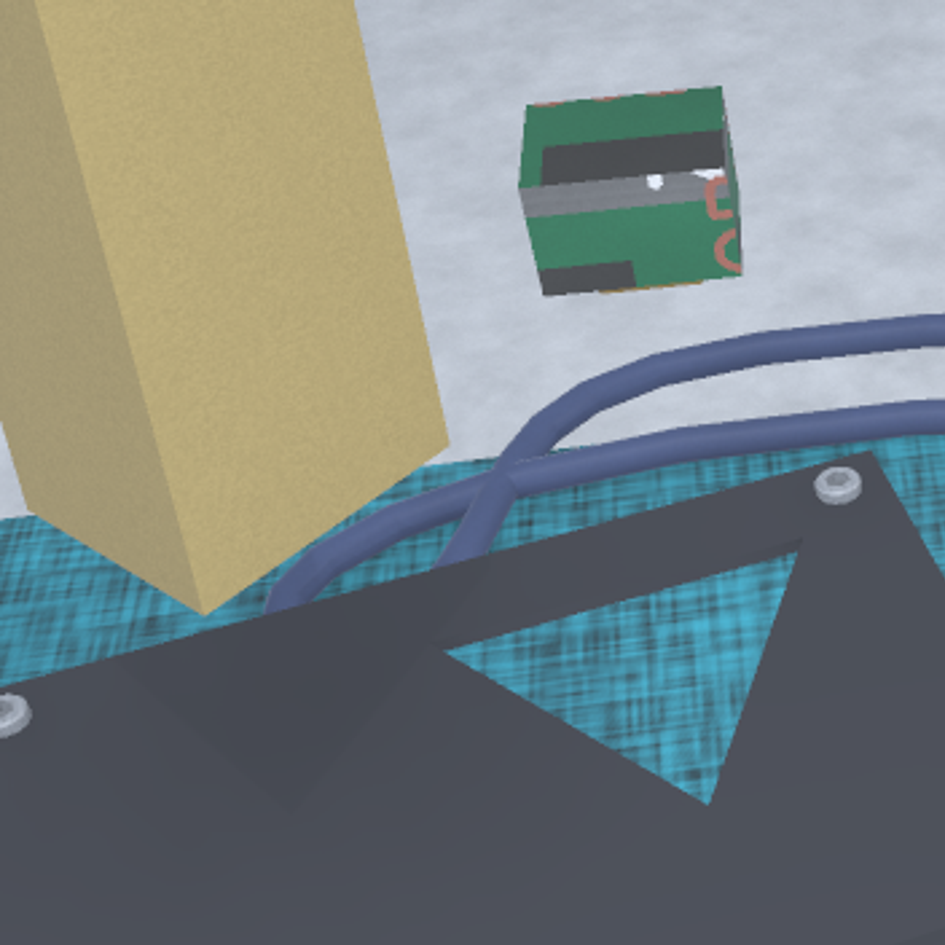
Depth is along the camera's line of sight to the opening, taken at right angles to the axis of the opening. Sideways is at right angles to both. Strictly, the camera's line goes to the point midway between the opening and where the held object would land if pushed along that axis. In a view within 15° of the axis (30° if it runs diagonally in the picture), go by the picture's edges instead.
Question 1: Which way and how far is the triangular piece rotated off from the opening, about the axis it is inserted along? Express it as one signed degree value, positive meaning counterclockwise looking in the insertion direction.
-8.2°
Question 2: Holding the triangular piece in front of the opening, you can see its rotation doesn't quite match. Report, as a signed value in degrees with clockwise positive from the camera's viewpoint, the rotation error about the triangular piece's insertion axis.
+8.2 degrees
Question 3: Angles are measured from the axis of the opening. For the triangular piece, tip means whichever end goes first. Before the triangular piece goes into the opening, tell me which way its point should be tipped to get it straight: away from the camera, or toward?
Away
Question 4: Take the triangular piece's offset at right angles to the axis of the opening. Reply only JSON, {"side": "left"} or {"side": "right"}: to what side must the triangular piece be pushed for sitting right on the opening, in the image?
{"side": "right"}
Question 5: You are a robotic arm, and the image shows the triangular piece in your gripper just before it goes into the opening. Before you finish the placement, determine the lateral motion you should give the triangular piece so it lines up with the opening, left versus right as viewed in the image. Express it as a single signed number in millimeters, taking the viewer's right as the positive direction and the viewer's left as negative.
+33.7 mm
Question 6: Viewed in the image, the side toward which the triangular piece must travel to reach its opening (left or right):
Right
